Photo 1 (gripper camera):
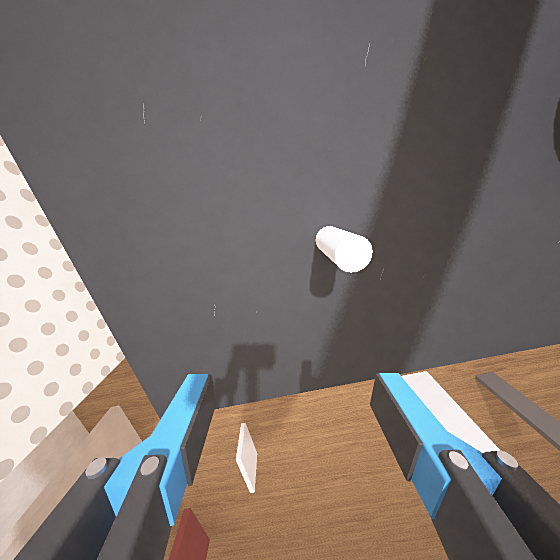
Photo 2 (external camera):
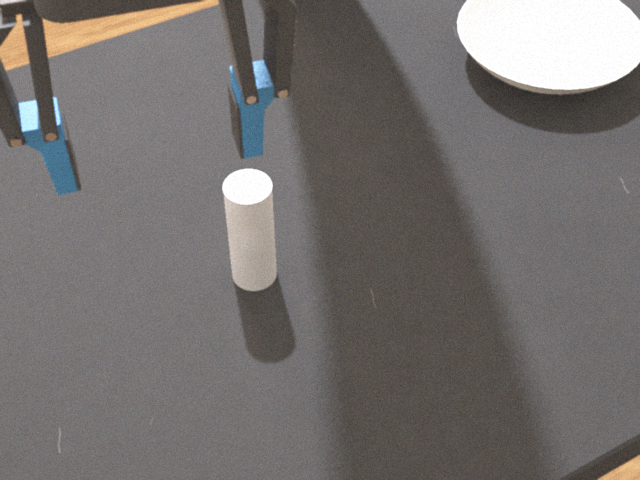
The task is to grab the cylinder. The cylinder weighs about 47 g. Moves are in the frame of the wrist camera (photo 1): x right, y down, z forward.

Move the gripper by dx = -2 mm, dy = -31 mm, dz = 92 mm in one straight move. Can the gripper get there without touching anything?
Yes.
